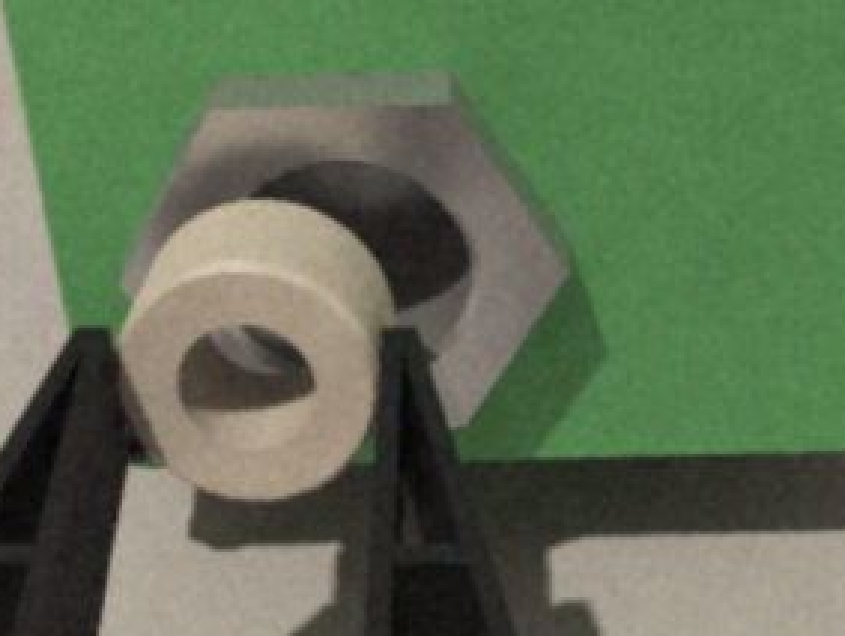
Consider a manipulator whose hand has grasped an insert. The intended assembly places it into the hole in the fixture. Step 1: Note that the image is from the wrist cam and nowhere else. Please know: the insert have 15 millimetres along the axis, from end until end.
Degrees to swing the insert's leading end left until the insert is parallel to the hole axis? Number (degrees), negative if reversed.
+4
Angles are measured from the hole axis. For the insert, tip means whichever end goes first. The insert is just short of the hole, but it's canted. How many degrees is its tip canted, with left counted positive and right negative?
-4°
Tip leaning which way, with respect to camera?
Away from the camera.
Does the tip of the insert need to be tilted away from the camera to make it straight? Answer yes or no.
no
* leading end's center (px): [269, 317]
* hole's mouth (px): [344, 278]
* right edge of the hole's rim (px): [470, 293]
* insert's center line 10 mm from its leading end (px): [254, 363]
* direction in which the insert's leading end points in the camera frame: [0.05, -0.47, 0.88]
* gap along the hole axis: 8 mm
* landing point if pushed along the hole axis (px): [275, 272]
